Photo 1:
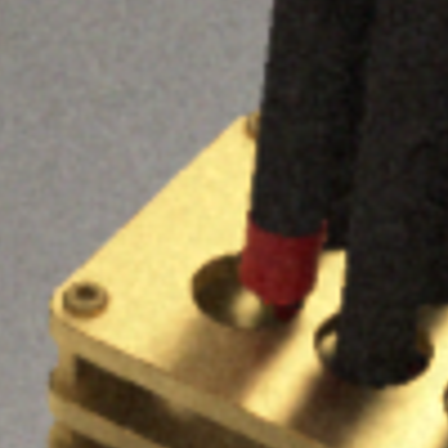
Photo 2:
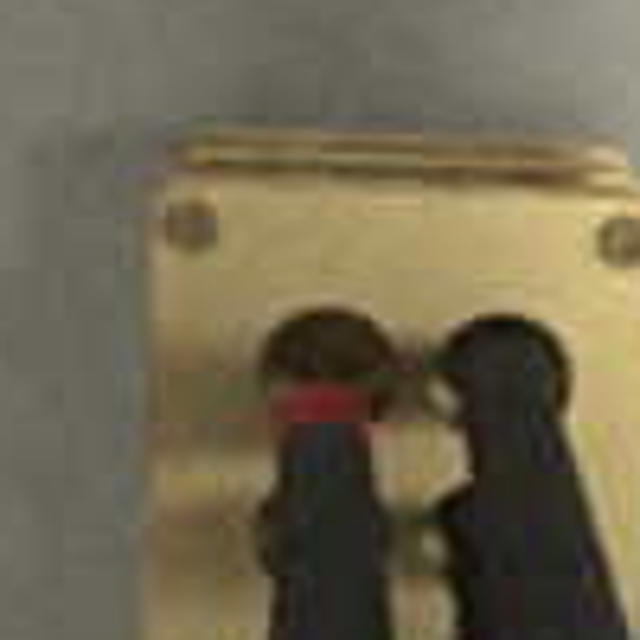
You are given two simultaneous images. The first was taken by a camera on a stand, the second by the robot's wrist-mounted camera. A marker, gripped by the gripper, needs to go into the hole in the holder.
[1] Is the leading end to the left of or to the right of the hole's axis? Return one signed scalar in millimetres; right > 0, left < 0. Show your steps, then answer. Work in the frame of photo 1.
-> Leading end at (277, 283), hole at (249, 290)
Gap along the axis ≈ 4.2 mm
Pushed straight in, it lands at (275, 304)
Its miss has a component of 27.6 px right
Scale that way ≈ 6.74 px/mm
Offset = 27.6 / 6.74 = 4.1 mm
So: 4.1

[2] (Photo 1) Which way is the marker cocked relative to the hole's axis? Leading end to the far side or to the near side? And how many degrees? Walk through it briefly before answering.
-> Leading end at (277, 283)
30 mm back along its center line: (300, 117)
If it were straight, that would be at (294, 119)
The difference has a component of 3.2 px to the far side
At about 4.35 px/mm, that's 3.2 / 4.35 = 0.7 mm
Its tail end leans asin(0.7 / 30) = 1° that way, so its leading end points to the near side
So: near side, 1°

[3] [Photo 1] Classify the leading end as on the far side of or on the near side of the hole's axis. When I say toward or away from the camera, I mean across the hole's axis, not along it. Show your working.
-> Photo 1: leading end at (277, 283), hole at (249, 290)
Photo 2: leading end at (322, 424), hole at (328, 375)
Let g be the gap along the axis, d the offset away from photo 1's camera, and s the offset to the right in photo 1
s ≈ 4.1 mm
In photo 1 it looks 1.4 mm out along the axis: 0.75 g + 0.66 d - 0.01 s = 1.4
In photo 2 it looks -0.5 mm across the axis (right is positive): 0.89 d + 0.46 s = -0.5
Solving: g = 4.3 mm, d = -2.7 mm
So: near side
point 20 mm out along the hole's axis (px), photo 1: (258, 185)
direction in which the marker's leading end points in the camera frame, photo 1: [-0.08, 0.77, 0.64]
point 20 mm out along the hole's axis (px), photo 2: (326, 431)
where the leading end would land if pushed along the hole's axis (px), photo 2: (323, 412)

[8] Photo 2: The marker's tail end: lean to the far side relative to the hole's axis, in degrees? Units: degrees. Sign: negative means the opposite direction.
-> 1

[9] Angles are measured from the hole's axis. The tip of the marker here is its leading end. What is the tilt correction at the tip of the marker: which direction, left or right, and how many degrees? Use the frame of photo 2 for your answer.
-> Right, 2°

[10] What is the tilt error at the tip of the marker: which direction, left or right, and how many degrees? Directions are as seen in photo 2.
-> Left, 2°
